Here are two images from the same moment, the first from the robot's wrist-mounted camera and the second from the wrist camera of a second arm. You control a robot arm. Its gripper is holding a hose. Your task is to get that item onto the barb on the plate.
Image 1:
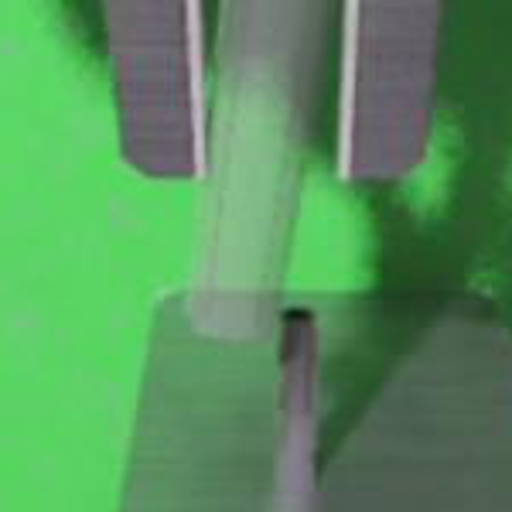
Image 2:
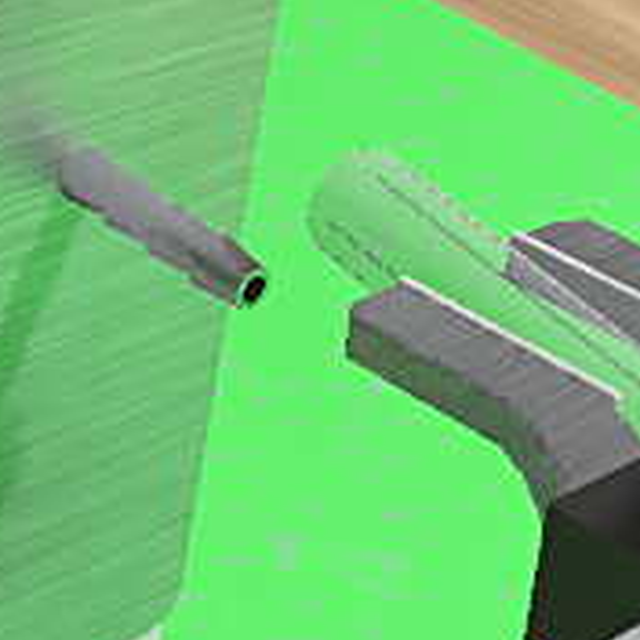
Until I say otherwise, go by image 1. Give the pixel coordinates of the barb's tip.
x=297, y=314

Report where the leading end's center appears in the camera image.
x=231, y=321

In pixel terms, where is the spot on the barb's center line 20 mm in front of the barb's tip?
x=300, y=124

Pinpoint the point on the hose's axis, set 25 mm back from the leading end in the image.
x=269, y=62

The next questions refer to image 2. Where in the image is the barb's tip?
x=253, y=289

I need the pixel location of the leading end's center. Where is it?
x=353, y=199

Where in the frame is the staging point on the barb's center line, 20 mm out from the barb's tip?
x=418, y=401

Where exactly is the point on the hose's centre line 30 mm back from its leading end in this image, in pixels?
x=571, y=375

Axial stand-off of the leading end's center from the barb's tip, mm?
2.9 mm

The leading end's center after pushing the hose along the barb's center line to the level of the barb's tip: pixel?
x=329, y=184

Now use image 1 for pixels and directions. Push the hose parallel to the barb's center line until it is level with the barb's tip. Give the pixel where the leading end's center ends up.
x=231, y=346

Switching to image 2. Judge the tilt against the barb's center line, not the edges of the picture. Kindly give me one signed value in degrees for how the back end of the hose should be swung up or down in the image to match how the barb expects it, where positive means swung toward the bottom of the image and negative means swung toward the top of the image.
-5°

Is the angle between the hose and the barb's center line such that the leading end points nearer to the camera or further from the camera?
further

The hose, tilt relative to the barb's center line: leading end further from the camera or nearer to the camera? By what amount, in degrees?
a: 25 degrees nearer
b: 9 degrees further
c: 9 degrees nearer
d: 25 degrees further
b

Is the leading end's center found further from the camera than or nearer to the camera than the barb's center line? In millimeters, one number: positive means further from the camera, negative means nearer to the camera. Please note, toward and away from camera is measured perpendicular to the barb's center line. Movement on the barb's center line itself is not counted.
1.0

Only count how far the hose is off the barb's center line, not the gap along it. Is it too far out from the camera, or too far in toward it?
Too far out from the camera, 1.0 mm.

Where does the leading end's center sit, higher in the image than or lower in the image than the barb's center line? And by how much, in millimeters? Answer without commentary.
higher, 11.2 mm

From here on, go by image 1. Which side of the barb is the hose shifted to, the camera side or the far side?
The camera side, 8.3 mm.

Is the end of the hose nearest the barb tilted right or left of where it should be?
left
